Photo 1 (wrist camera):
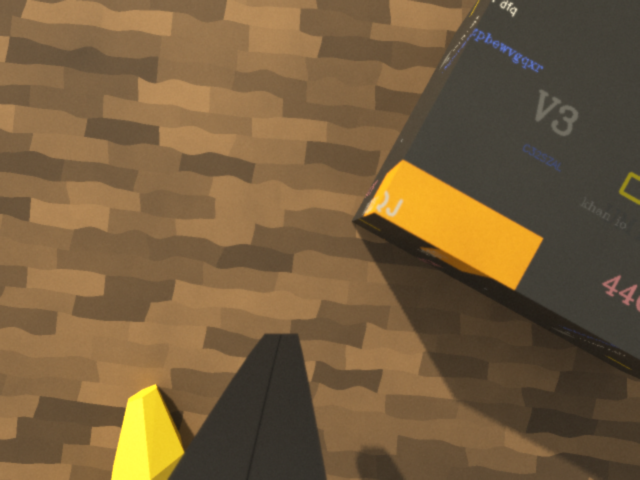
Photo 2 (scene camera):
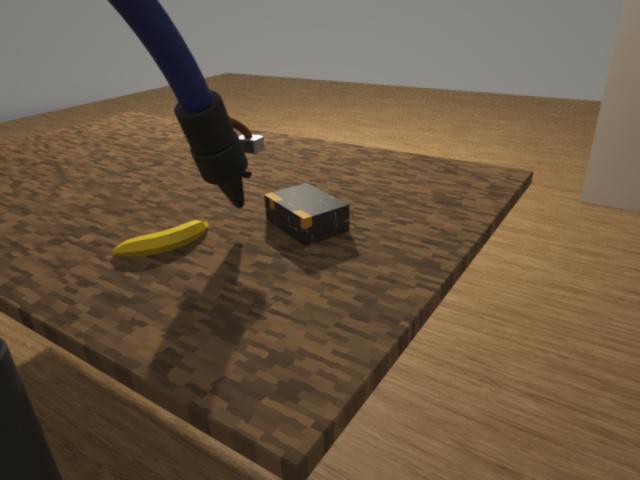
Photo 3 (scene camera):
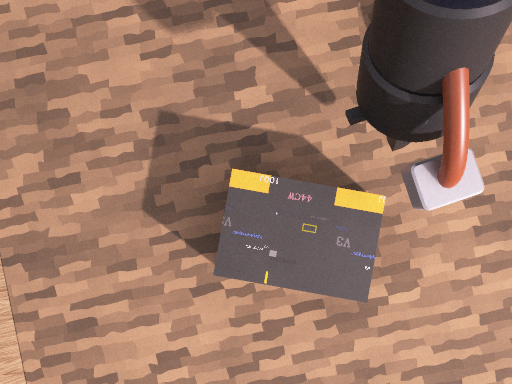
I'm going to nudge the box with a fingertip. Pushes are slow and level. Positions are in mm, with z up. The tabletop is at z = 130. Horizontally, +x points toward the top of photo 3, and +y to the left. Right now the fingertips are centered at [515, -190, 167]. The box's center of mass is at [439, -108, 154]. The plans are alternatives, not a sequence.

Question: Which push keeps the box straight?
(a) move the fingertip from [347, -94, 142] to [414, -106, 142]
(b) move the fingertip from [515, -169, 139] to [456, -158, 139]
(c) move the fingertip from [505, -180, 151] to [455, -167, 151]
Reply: (a)

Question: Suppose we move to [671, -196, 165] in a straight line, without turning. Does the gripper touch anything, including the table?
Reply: No.

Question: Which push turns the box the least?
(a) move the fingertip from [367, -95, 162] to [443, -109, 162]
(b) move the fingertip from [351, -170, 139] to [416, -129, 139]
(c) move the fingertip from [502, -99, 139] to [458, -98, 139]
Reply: (a)

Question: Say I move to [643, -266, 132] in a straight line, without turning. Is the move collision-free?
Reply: No

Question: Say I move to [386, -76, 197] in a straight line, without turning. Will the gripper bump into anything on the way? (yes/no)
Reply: yes

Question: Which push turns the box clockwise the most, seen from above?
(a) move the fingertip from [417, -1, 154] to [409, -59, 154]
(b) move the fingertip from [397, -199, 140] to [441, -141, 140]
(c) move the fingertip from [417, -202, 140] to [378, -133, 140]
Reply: (c)
